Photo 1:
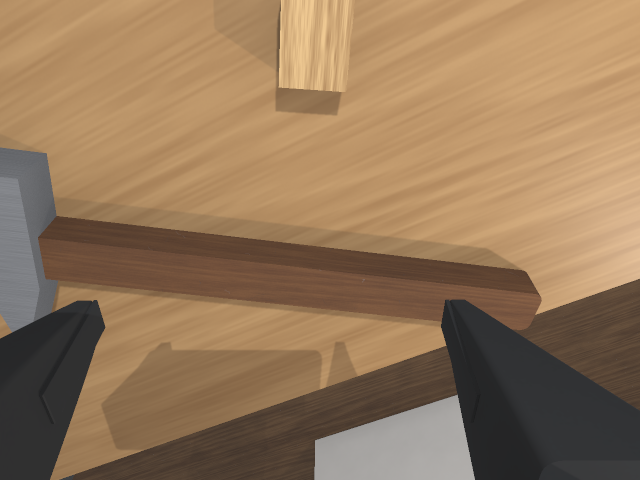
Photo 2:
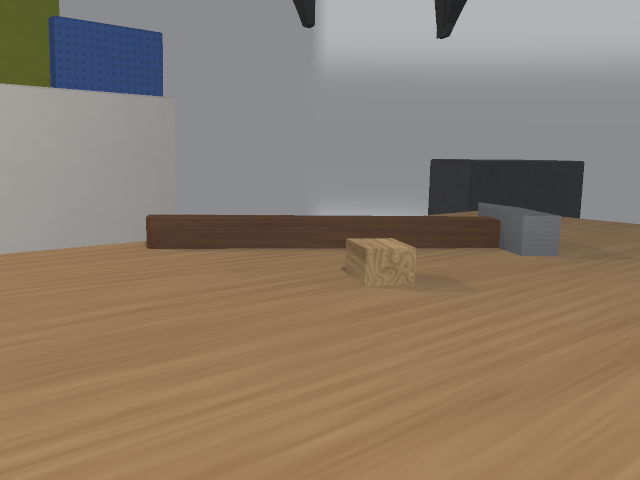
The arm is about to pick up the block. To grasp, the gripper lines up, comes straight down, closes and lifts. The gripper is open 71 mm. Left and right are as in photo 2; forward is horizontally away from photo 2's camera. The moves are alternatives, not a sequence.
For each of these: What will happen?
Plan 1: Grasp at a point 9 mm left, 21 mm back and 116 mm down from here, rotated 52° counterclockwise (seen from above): It slips out as the fingers close.
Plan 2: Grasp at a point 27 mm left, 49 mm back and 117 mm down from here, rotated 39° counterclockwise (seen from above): A finger hits the block on the way in.
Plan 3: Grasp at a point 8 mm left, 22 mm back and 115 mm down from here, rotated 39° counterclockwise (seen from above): It slips out as the fingers close.
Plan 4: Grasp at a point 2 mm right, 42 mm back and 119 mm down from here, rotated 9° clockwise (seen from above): It's held firmly, and lifts cleanly.
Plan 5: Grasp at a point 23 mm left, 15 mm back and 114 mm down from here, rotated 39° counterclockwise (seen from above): The fingers miss it, and close on air.
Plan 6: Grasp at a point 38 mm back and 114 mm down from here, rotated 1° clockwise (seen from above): It's held firmly, and lifts cleanly.
